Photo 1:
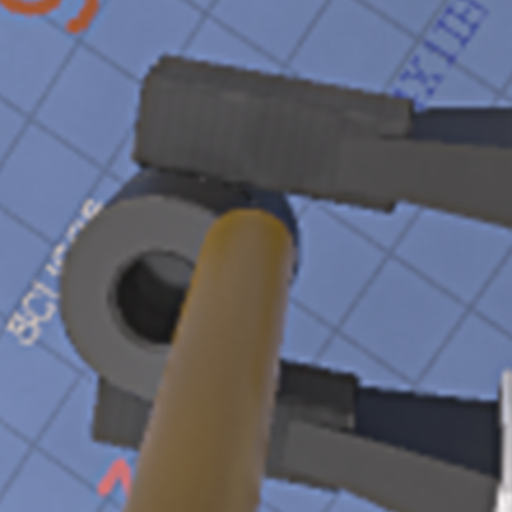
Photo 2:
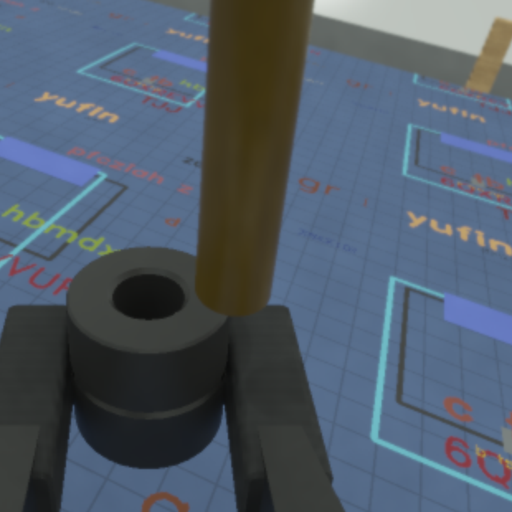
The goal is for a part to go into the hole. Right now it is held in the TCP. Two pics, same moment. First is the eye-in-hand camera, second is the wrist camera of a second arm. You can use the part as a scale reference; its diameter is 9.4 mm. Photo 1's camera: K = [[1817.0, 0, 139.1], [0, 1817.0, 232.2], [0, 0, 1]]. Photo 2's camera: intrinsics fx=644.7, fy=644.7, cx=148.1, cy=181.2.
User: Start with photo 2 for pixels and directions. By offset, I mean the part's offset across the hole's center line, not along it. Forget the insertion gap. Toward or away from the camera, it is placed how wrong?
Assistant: Too much toward the camera

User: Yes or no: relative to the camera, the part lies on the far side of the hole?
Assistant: No

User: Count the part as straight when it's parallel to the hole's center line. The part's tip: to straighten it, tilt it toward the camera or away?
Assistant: Toward, by 6.6°.

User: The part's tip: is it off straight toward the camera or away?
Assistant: Away, by 6.6°.
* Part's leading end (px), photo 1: (248, 253)
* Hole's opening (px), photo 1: (160, 302)
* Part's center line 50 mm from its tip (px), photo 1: (202, 461)
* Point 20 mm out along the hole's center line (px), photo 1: (114, 366)
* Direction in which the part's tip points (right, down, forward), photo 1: [0.13, -0.30, 0.95]
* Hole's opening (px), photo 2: (148, 292)
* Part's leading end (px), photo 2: (232, 287)
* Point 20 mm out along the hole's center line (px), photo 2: (148, 168)
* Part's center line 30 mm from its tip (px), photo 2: (255, 64)
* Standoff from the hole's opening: 8.4 mm
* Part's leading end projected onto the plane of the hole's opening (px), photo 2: (228, 339)
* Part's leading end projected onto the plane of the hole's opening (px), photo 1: (262, 230)

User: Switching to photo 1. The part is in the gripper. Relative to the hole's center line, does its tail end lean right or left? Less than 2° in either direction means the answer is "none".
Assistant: Right

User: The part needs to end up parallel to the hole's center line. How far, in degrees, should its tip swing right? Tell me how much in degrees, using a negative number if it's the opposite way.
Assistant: 6.5
